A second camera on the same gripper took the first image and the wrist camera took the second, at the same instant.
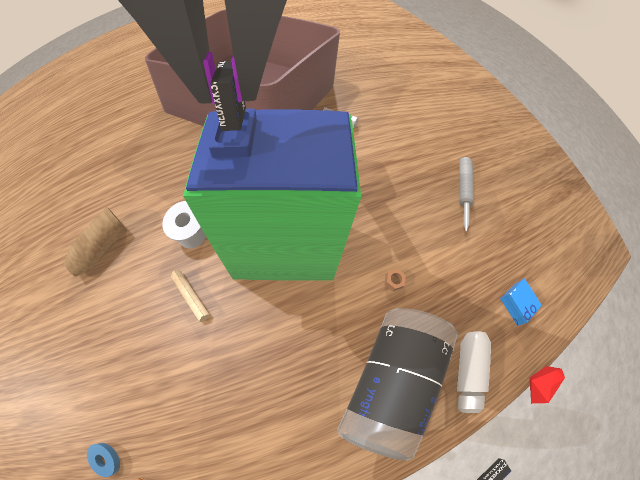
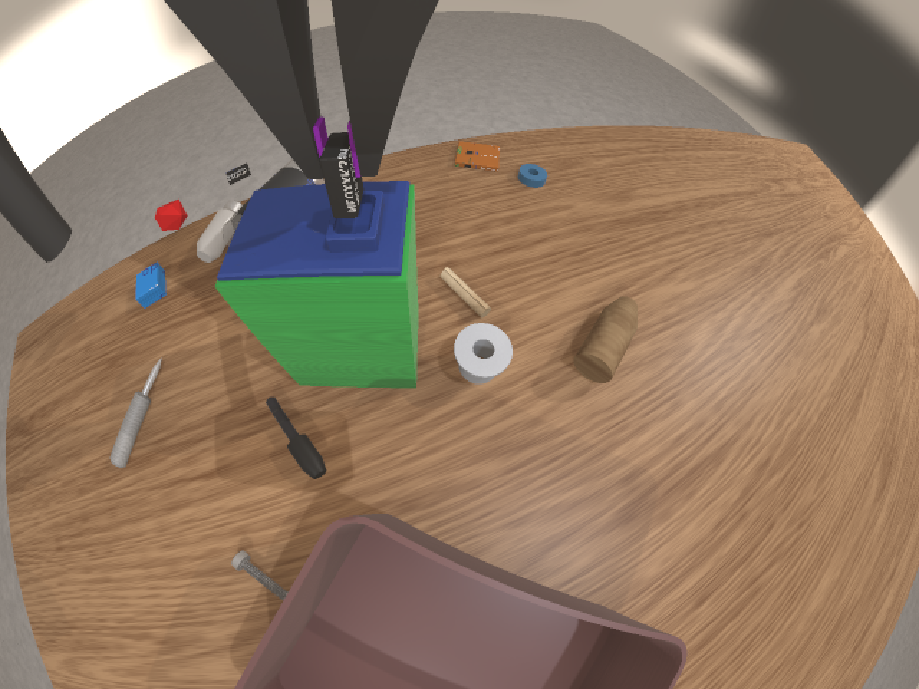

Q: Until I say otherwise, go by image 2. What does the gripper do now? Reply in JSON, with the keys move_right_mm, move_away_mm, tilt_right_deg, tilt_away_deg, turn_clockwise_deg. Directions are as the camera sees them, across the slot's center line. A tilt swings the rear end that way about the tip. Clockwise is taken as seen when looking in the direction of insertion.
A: {"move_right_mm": 1.2, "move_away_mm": -0.6, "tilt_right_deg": 0, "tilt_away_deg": 0, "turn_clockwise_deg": 0}
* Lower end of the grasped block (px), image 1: [234, 119]
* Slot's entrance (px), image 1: [232, 126]
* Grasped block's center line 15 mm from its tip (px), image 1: [228, 88]
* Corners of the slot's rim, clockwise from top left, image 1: [222, 112], [250, 111], [244, 142], [213, 143]
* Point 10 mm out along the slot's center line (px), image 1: [228, 107]
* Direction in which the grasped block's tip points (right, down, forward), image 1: [-0.07, 0.44, 0.90]
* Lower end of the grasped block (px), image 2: [349, 203]
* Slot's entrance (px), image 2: [355, 212]
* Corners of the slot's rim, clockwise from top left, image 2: [342, 195], [376, 193], [369, 233], [331, 234]
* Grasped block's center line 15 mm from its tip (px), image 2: [341, 165]
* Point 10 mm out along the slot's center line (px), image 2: [350, 189]
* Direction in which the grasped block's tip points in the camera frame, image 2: [-0.07, 0.44, 0.90]
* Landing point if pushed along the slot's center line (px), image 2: [351, 212]
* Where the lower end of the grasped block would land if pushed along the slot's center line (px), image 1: [235, 126]
